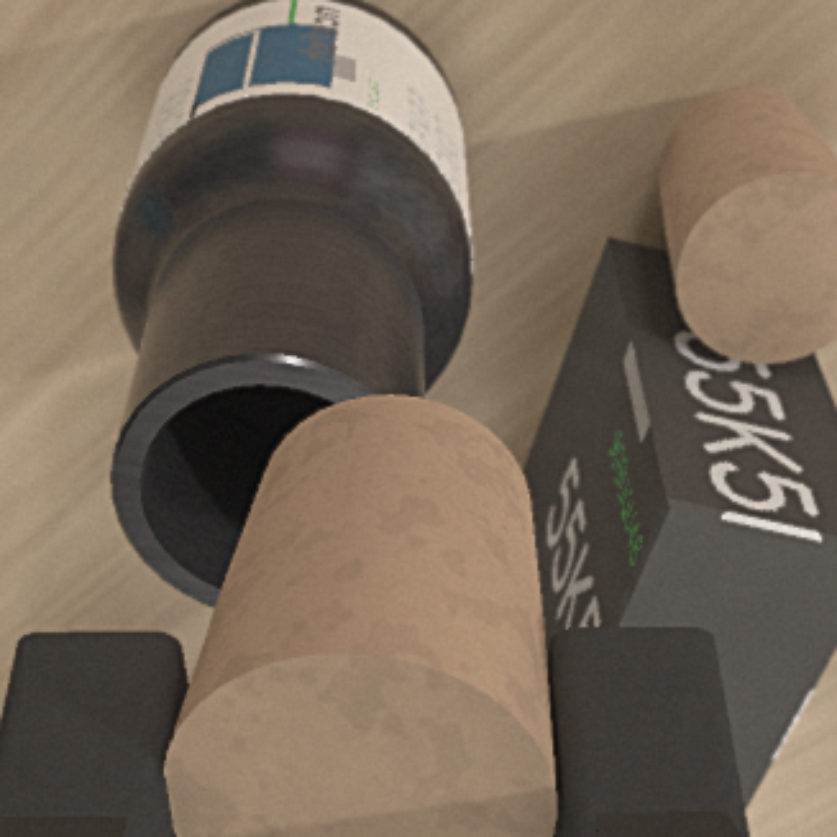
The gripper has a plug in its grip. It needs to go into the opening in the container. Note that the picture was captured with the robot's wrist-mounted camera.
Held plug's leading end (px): (395, 514)
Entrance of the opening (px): (268, 497)
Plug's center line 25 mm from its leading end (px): (364, 765)
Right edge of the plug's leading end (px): (529, 529)
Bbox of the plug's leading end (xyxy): [260, 395, 530, 620]
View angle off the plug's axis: 34°
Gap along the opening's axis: 20.7 mm
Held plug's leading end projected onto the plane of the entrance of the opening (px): (396, 363)
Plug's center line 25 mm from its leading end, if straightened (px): (393, 766)

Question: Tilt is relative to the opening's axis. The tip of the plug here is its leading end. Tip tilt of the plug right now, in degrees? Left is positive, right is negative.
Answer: -4°

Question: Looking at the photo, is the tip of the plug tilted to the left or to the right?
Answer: To the right.

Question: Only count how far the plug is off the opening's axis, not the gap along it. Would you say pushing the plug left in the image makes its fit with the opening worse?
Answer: No

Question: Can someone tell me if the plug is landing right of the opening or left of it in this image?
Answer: It's landing right of it.

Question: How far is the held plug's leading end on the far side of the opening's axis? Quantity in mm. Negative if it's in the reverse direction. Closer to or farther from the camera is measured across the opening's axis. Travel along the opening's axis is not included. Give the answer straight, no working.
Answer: -13.3

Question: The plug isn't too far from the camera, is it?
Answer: No, it isn't.
